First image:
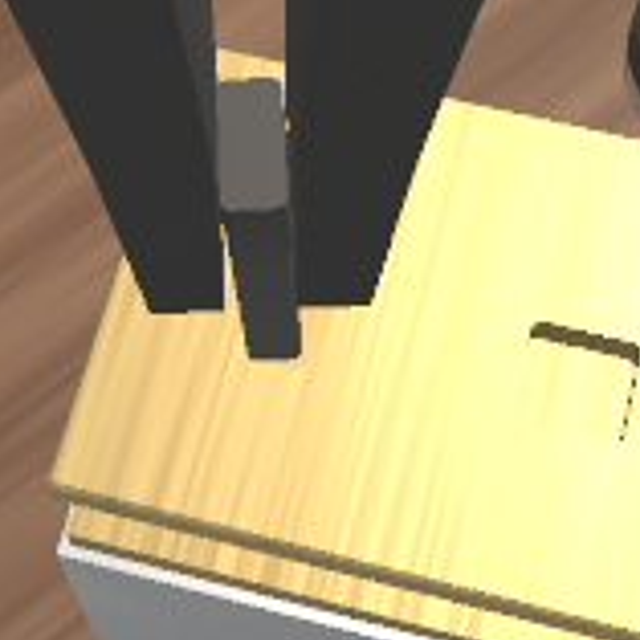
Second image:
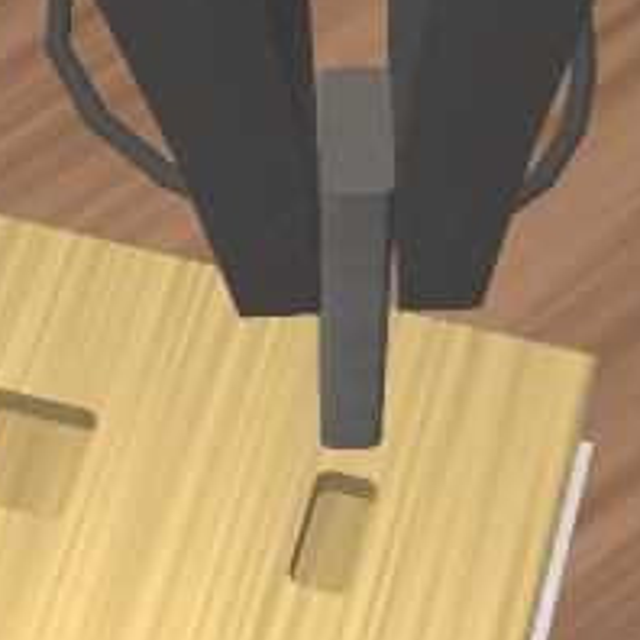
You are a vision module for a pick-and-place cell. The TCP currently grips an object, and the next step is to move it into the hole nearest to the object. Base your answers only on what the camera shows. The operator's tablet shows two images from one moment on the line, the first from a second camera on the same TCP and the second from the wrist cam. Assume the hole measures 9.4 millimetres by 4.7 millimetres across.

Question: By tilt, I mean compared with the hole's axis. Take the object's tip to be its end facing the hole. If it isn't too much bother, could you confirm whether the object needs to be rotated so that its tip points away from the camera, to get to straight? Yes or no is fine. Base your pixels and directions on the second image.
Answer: Yes

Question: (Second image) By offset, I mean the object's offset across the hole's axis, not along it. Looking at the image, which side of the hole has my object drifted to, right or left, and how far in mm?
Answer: Right, 1.4 mm

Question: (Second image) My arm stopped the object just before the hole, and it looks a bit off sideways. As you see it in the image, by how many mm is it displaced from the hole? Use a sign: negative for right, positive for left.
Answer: -1.4 mm

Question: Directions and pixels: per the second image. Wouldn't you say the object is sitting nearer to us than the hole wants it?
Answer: No

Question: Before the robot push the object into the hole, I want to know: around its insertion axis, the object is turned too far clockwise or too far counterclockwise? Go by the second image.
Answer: Too far counterclockwise

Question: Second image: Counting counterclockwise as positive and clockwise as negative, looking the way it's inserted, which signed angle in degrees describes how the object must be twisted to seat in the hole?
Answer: -17.1°

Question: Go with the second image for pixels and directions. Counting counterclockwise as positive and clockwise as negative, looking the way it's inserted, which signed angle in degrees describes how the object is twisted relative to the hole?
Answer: 17.1°
